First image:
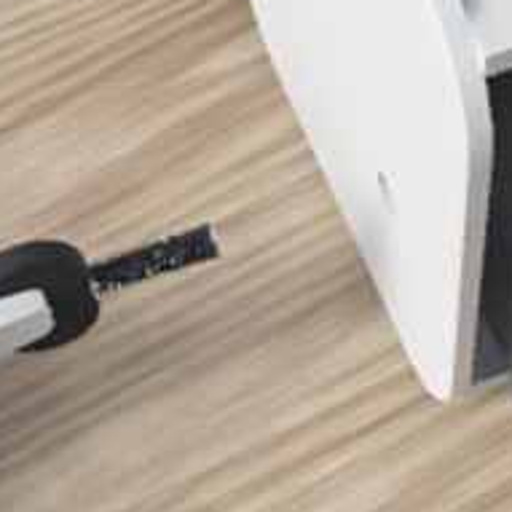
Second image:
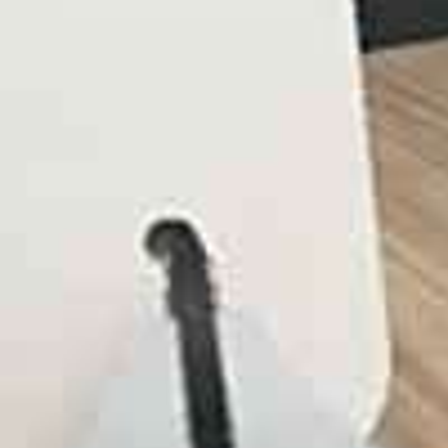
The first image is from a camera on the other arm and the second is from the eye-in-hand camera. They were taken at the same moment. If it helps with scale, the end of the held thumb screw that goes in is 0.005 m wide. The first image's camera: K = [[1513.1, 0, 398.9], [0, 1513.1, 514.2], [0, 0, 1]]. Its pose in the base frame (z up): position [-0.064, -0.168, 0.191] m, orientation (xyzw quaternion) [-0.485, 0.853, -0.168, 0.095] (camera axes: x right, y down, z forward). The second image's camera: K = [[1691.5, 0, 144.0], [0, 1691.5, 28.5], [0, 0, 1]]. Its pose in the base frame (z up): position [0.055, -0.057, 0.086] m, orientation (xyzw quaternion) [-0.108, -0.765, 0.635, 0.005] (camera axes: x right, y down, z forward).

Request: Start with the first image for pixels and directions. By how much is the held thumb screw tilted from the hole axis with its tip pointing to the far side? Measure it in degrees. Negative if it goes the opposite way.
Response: 0
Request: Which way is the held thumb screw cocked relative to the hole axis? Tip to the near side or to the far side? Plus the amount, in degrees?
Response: 0 deg
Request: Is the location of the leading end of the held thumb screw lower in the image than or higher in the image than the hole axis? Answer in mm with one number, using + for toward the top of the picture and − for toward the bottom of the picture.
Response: 2
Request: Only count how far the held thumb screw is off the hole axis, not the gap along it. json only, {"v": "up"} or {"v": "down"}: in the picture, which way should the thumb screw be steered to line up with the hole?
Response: {"v": "down"}
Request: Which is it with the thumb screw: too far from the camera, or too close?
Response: Too close to the camera, 5 mm.
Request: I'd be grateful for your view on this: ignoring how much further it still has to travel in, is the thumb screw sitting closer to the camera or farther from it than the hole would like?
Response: closer
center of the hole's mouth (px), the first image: (386, 194)
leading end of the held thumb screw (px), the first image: (215, 239)
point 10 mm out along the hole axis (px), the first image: (312, 219)
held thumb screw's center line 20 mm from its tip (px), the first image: (55, 293)
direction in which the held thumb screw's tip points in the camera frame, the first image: [0.93, -0.34, 0.14]
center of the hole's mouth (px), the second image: (171, 244)
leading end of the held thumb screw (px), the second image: (189, 271)
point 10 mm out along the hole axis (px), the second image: (175, 276)
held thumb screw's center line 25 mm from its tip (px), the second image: (203, 382)
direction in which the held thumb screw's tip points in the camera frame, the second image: [-0.02, -0.20, 0.98]
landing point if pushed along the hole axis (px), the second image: (178, 197)
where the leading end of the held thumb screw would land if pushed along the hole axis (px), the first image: (390, 179)
